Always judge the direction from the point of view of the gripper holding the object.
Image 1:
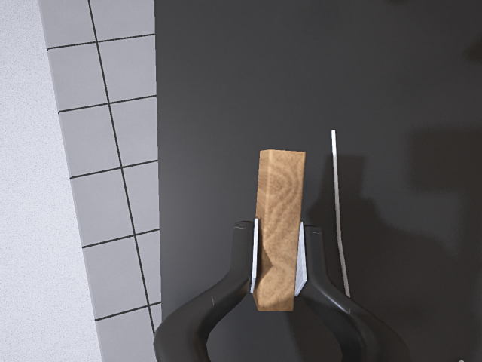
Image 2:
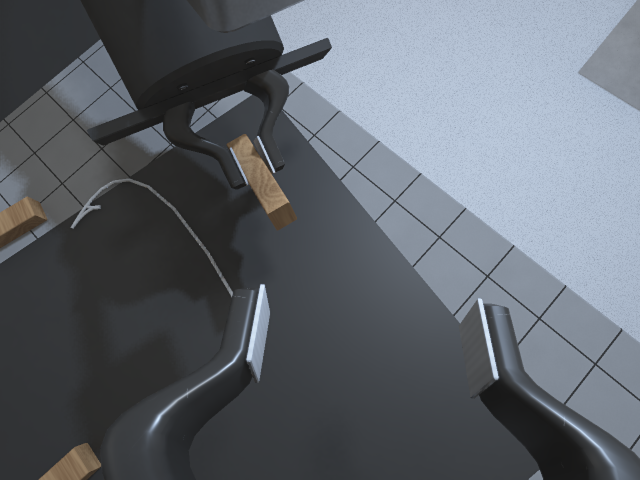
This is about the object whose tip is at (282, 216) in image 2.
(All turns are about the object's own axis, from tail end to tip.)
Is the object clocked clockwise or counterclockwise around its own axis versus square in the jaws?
clockwise
